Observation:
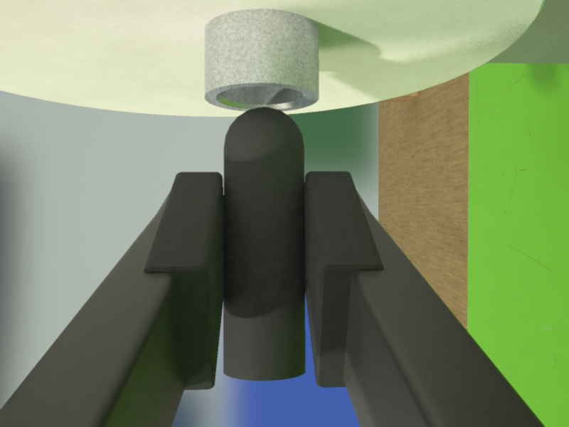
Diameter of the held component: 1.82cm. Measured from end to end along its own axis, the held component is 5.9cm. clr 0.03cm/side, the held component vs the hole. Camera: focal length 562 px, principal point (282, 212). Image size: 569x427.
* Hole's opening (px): (261, 98)
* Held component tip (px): (264, 108)
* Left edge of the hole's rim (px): (220, 98)
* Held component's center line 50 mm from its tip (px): (264, 330)
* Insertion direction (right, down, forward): [0.00, -1.00, 0.05]
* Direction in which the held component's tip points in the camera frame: [0.00, -1.00, 0.05]
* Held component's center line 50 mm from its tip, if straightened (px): (264, 330)
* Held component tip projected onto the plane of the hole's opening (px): (264, 99)
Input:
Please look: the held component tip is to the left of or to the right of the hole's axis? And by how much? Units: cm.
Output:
0.0 cm
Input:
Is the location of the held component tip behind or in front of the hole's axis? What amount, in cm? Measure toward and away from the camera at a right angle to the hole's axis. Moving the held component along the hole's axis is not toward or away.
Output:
Behind, 0.1 cm
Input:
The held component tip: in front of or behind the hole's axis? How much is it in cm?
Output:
Behind, 0.1 cm
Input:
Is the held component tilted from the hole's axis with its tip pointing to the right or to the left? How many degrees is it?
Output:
0°
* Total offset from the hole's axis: 0.1 cm
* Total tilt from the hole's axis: 0°
